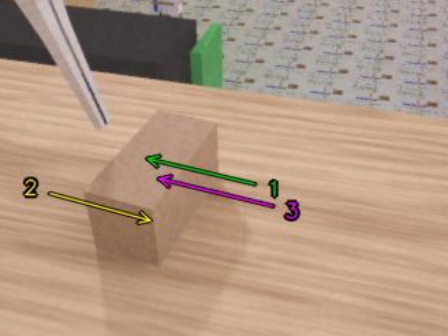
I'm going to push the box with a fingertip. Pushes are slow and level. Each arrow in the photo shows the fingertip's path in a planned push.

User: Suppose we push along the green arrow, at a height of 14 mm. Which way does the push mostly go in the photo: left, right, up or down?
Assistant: left

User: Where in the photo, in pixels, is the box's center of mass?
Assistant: (158, 183)

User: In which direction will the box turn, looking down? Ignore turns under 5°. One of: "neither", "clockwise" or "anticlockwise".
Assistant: anticlockwise
